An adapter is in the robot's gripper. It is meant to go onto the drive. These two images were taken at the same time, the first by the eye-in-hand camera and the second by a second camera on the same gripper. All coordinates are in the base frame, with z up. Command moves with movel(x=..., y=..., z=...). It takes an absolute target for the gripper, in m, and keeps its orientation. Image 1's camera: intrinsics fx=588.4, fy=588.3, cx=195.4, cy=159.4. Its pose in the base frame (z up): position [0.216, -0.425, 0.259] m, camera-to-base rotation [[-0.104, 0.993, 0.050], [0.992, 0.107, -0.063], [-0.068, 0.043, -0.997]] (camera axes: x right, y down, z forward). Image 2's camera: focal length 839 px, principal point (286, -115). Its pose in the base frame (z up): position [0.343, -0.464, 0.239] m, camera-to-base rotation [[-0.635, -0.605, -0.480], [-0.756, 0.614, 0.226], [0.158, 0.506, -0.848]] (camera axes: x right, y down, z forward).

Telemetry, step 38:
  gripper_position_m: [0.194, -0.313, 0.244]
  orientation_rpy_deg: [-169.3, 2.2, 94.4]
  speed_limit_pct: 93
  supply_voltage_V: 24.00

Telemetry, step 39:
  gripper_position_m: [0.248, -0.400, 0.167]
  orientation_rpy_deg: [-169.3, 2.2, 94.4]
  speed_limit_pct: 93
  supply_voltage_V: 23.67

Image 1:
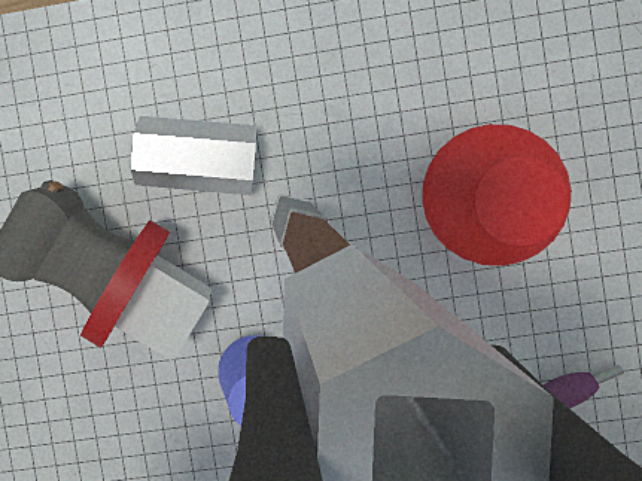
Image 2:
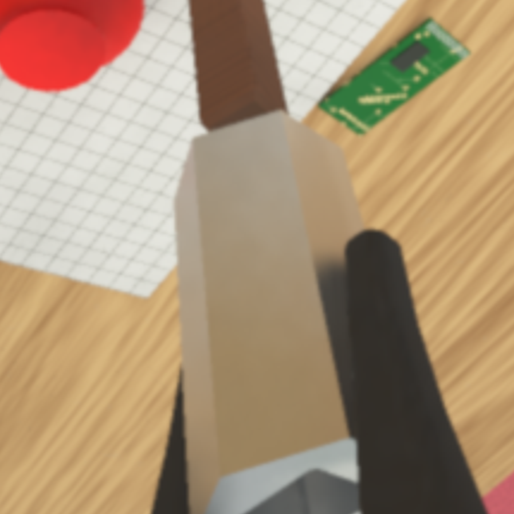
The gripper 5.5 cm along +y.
movel(x=0.248, y=-0.345, z=0.167)
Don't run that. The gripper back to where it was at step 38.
movel(x=0.194, y=-0.313, z=0.244)
